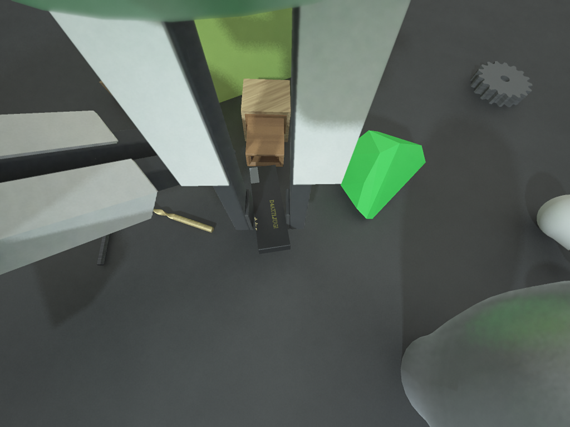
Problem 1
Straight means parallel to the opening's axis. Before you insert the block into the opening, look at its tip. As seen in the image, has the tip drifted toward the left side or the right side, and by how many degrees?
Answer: The left side, 7 degrees

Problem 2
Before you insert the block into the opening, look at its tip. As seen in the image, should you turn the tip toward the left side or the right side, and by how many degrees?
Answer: The right side, 7 degrees

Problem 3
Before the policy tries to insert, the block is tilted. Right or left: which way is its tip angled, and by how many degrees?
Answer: Left, 7 degrees

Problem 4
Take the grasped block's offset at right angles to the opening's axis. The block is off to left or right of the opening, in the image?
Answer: Left

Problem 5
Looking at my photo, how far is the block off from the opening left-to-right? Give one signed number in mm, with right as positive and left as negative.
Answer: -1.3 mm

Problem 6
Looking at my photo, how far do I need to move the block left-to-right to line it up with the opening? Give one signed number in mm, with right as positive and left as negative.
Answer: +1.3 mm

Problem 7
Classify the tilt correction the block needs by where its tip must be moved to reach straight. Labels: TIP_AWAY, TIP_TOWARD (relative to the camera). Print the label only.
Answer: TIP_TOWARD

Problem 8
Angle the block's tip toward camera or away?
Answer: toward
